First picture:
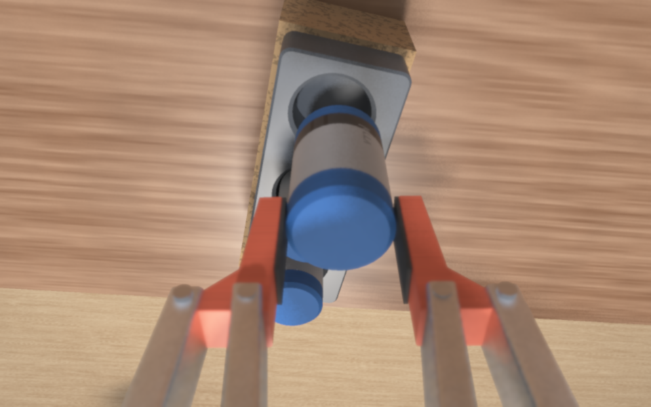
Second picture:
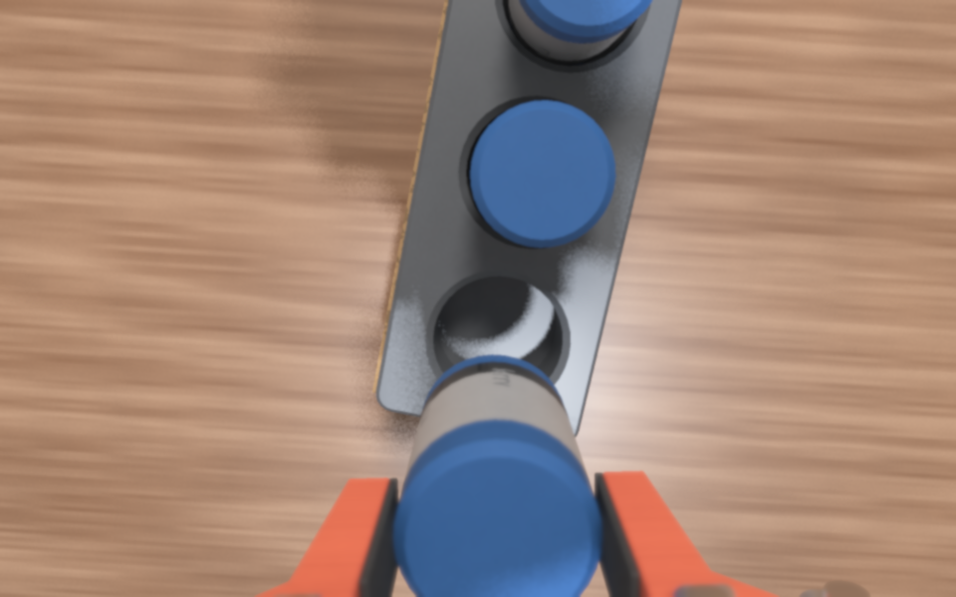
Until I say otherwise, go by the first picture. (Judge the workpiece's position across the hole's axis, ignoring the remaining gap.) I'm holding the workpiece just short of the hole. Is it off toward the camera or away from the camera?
It's off toward the camera.
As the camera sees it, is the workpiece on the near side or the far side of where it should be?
the near side
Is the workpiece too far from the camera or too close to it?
Too close to the camera, by 8.8 mm.
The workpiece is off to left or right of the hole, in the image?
Right
